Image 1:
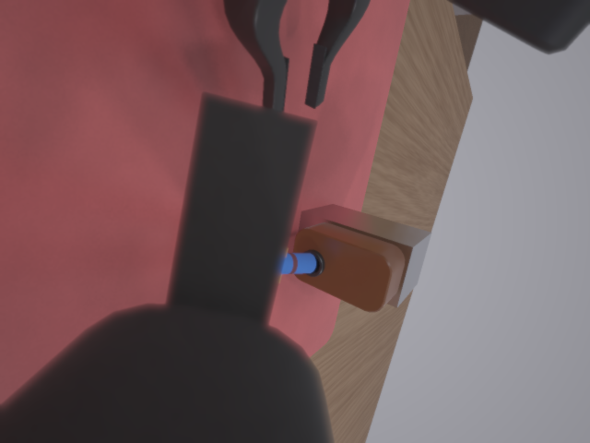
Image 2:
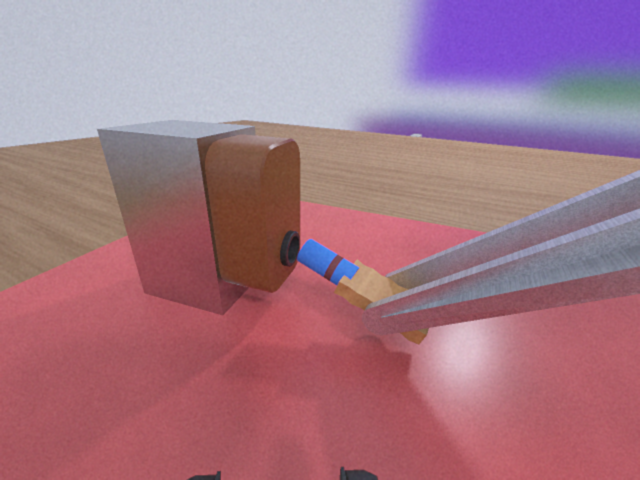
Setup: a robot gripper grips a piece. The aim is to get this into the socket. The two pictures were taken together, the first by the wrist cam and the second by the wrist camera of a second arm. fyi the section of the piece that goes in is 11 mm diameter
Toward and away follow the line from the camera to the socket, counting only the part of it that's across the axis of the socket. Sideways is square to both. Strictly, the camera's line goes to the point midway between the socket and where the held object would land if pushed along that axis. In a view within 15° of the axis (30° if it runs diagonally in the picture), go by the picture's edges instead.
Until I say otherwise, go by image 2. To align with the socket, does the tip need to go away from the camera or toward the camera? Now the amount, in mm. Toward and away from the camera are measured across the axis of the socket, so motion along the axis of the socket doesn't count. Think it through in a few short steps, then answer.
Image 2: tip at (304,249), socket at (293,249)
Image 1: tip at (309,263), socket at (310,263)
Let g be the gap along the axis, d the offset away from image 2's camera, and s the offset downward in image 2
s ≈ -0.6 mm
In image 2 it looks 4.3 mm out along the axis: 0.94 g + 0.35 d = 4.3
In image 1 it looks 0.2 mm out along the axis: 0.6 g + 0.77 d + 0.23 s = 0.2
Solving: g = 6.2 mm, d = -4.4 mm
Answer: 4.4 mm away
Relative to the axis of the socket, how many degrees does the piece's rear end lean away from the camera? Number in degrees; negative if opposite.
3
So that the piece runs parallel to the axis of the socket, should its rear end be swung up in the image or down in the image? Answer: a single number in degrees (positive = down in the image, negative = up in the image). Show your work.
Tip at (304,249)
30 mm back along its center line: (366,288)
If it were straight, that would be at (375,263)
The difference has a component of 25.9 px down in the image
At about 2.56 px/mm, that's 25.9 / 2.56 = 10.1 mm
Its rear end leans asin(10.1 / 30) = 20° that way, so its tip points up in the image
Answer: -20
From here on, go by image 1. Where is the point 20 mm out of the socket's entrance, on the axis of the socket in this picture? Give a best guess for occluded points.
(290,273)
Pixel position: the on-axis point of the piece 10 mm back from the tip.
(295,263)
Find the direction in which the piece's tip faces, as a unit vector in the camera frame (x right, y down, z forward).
[0.78, 0.07, 0.62]
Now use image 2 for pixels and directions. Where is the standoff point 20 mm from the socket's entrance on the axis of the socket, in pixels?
(337,257)
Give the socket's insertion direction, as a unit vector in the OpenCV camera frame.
[-0.95, -0.17, 0.28]
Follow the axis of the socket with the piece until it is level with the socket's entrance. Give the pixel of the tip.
(290,247)
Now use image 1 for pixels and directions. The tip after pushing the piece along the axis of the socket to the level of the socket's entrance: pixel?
(315,260)
